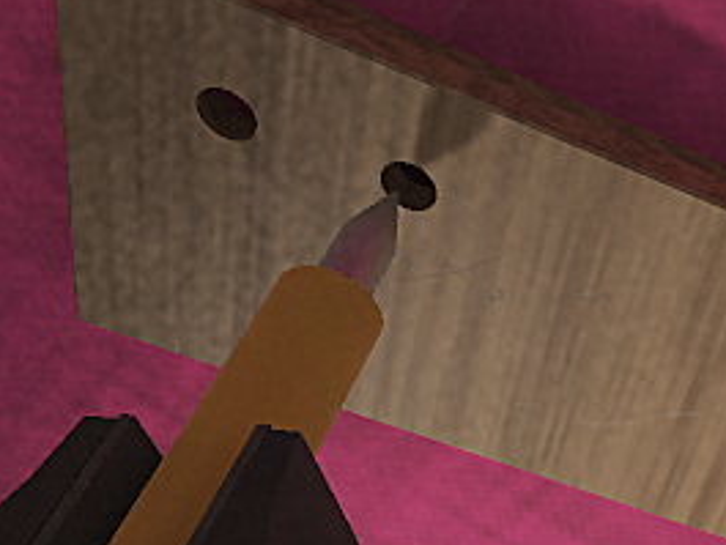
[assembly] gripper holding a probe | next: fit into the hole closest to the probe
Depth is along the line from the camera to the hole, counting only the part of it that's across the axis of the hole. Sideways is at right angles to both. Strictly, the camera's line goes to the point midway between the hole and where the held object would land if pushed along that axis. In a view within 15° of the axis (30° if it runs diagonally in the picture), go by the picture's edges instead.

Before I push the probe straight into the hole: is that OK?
No. Swing the probe's back end 4 deg to the near side, pivoting on its tip. Shift the probe 1 mm right. Then slide it straight in.

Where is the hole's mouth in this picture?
x=408, y=186

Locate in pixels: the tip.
x=395, y=194

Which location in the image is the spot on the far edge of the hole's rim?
x=397, y=204

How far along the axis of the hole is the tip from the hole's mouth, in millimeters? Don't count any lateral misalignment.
2 mm

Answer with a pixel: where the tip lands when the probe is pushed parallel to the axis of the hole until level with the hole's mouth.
x=402, y=183
